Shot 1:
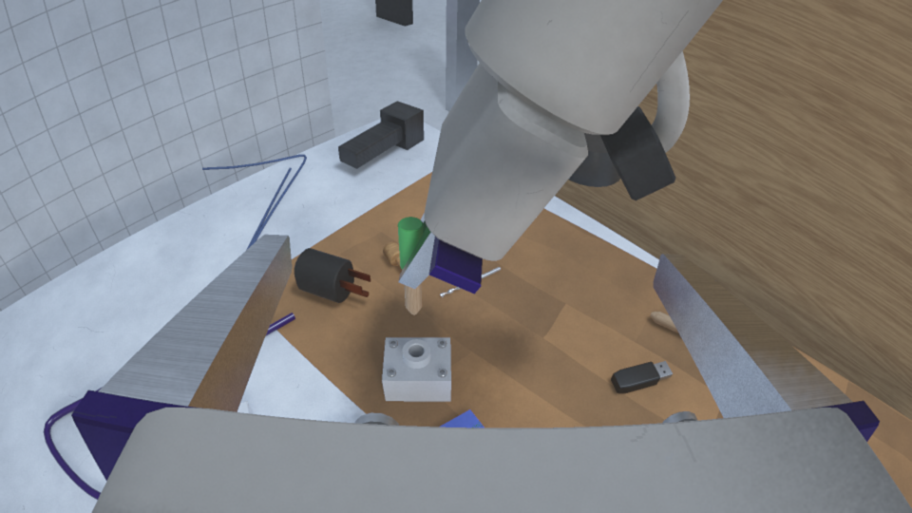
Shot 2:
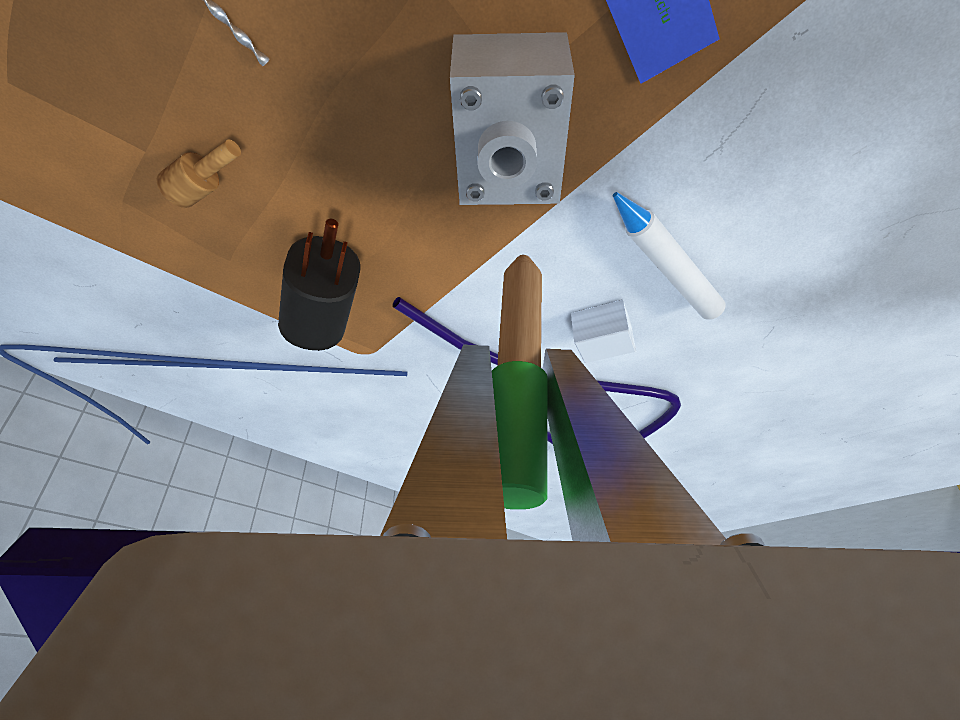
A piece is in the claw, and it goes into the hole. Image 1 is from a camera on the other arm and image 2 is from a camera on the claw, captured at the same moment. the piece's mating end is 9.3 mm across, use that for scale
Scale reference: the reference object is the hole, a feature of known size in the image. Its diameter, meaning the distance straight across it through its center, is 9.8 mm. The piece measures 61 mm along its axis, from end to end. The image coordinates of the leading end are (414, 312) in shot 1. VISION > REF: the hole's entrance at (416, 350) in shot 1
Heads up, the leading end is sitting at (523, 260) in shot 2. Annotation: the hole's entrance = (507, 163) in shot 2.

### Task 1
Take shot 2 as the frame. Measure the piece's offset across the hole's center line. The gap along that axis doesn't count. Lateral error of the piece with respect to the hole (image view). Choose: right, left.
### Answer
Right
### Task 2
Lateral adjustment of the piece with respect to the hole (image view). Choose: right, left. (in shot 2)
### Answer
Left
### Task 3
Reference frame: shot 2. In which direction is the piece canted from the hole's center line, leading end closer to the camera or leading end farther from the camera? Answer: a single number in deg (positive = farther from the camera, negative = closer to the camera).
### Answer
1
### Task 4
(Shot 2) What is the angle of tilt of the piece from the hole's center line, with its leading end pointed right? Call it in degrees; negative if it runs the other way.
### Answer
4
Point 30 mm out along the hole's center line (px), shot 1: (414, 319)
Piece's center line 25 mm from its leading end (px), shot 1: (412, 279)
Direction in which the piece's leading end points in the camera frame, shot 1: [-0.02, 0.77, 0.63]
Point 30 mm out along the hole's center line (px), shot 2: (509, 232)
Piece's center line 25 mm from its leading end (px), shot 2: (520, 339)
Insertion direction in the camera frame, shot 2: [0.01, -0.82, 0.57]
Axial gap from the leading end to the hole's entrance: 40.6 mm
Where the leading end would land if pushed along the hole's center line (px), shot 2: (518, 161)
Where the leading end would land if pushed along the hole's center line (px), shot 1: (416, 354)
